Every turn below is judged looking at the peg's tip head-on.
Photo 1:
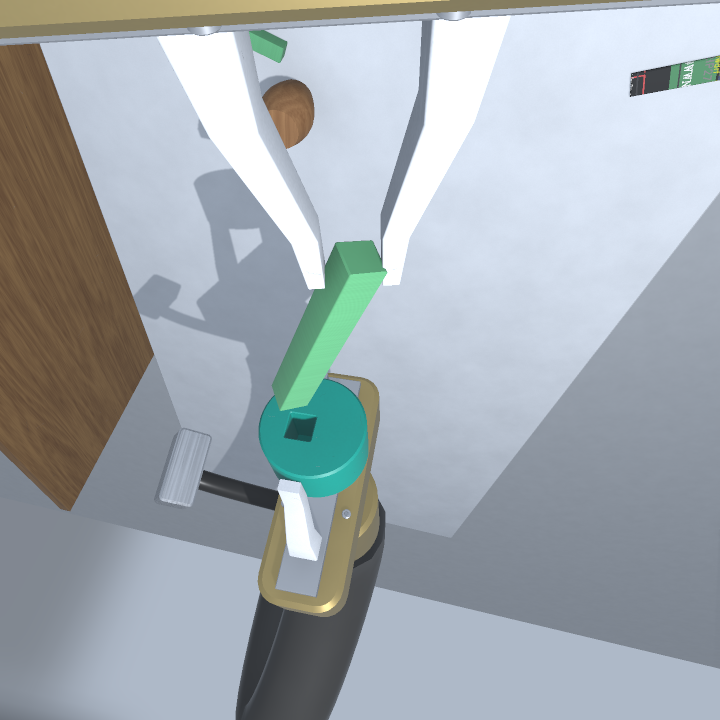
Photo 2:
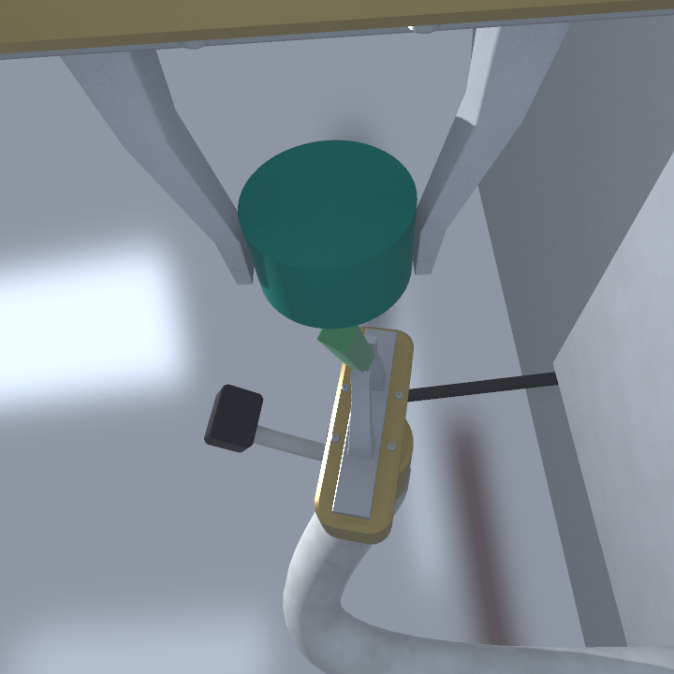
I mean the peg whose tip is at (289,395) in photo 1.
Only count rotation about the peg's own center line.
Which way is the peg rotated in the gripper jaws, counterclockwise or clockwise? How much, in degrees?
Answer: Clockwise, 20°
